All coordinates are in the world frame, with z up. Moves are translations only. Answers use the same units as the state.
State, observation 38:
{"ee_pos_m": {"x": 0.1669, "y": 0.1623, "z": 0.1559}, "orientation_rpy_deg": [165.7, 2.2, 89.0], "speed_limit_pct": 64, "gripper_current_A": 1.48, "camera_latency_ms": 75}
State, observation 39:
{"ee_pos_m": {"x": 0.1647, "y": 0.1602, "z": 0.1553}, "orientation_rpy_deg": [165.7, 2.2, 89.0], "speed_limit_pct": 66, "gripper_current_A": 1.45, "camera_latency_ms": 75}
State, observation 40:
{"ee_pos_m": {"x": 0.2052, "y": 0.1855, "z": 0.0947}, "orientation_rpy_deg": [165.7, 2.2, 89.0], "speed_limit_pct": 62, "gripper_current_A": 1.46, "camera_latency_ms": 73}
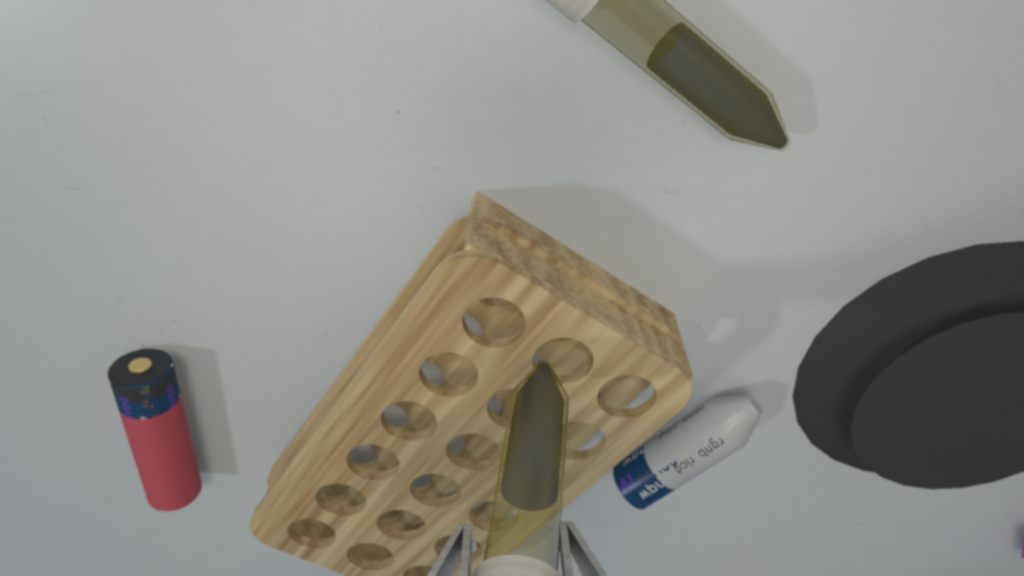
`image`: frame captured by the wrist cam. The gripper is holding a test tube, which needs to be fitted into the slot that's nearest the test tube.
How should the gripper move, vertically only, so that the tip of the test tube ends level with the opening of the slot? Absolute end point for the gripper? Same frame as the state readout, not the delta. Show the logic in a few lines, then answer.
Now at {"x": 0.2052, "y": 0.1855, "z": 0.0947}
Move by {"x": 0.0000, "y": 0.0000, "z": -0.0029}
x: 0.2052 + 0.0000 = 0.2052
y: 0.1855 + 0.0000 = 0.1855
z: 0.0947 - 0.0029 = 0.0918
Answer: {"x": 0.2052, "y": 0.1855, "z": 0.0918}
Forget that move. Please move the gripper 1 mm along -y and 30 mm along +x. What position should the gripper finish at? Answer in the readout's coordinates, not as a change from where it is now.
{"x": 0.2352, "y": 0.1845, "z": 0.0947}
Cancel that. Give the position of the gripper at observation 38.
{"x": 0.1669, "y": 0.1623, "z": 0.1559}
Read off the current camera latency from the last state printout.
73 ms
